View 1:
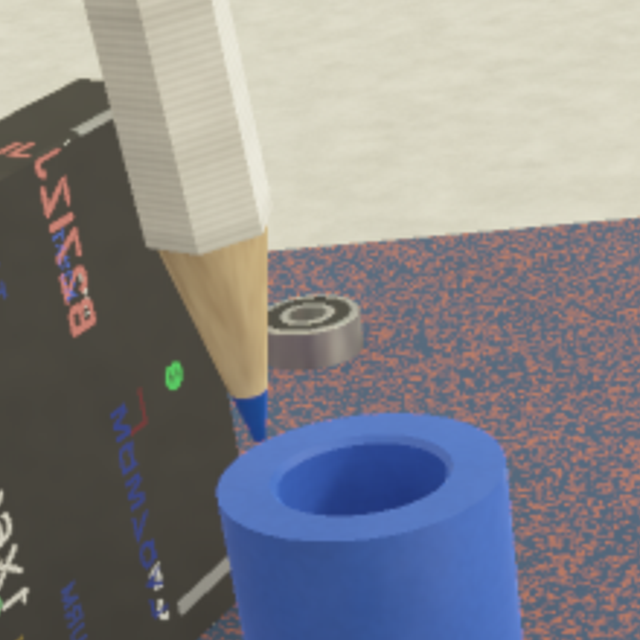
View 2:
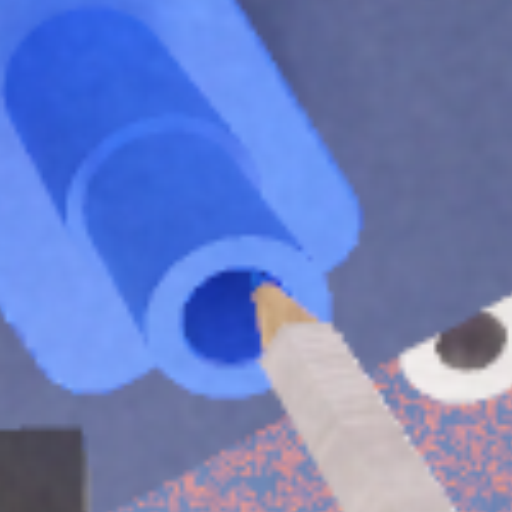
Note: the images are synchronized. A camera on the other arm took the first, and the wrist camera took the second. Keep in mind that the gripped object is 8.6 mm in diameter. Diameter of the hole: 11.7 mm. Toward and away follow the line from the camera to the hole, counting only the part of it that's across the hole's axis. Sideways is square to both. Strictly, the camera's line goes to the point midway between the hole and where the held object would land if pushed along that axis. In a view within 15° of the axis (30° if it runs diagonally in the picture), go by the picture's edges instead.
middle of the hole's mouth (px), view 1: [361, 473]
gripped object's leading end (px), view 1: [260, 439]
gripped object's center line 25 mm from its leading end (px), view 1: [172, 67]
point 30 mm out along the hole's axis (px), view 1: [297, 9]
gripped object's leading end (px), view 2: [255, 275]
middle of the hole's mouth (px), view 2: [238, 318]
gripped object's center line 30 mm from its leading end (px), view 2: [366, 458]
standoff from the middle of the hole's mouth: 0.25 cm
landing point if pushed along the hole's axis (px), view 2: [245, 262]
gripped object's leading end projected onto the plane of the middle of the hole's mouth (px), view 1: [266, 473]
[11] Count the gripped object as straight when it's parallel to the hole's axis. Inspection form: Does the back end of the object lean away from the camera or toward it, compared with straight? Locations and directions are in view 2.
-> The back end leans 4° toward the camera.
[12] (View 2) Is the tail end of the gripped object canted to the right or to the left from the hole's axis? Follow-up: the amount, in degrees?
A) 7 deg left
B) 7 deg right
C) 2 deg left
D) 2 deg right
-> C
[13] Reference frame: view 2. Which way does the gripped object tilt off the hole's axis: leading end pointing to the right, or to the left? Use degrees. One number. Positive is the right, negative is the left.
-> 2
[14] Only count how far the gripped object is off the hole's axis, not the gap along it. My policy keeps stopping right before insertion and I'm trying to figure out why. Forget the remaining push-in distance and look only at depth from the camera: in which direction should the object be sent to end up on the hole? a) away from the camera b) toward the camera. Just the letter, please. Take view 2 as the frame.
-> a
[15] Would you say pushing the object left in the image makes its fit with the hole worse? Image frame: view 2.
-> No
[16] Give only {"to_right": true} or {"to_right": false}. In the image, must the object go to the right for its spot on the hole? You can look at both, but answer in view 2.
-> {"to_right": false}
